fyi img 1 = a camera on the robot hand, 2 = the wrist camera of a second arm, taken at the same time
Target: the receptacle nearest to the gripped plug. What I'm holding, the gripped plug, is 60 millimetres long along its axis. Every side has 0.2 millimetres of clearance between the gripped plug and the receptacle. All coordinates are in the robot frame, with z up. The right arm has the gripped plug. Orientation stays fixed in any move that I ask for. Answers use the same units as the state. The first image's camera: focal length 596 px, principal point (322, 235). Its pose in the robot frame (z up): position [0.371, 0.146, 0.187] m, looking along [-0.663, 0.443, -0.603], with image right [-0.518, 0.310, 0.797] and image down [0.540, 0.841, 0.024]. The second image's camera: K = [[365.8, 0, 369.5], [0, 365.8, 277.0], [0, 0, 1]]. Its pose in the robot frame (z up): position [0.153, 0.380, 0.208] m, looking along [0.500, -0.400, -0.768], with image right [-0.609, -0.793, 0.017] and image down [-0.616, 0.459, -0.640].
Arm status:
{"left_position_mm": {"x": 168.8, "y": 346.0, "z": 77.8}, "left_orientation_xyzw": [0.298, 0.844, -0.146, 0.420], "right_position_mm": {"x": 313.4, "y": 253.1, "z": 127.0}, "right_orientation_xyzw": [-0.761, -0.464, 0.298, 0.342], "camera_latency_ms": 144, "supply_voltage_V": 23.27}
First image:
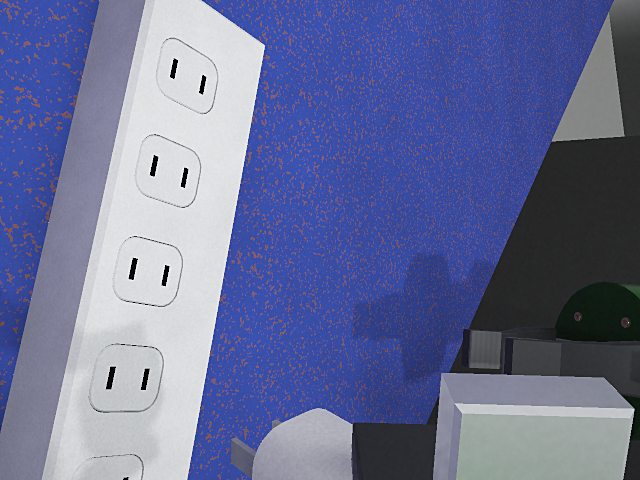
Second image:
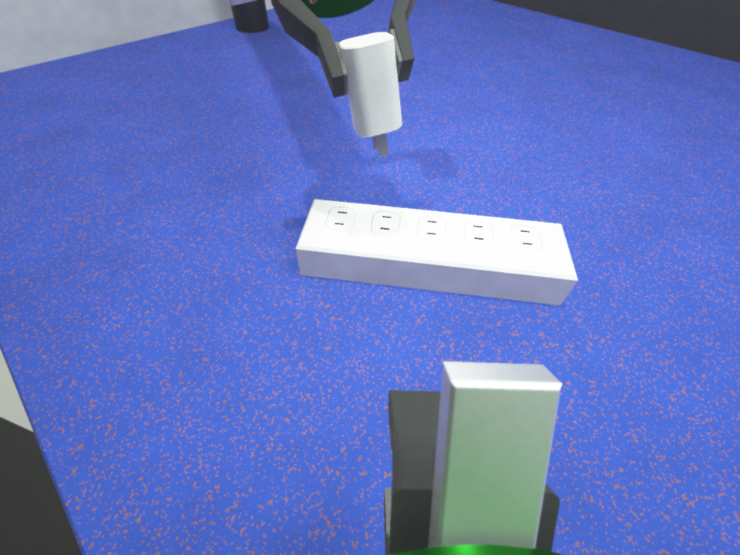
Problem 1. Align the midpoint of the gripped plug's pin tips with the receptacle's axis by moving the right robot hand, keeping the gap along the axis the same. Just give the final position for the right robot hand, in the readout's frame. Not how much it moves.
{"x": 308.3, "y": 249.9, "z": 127.0}
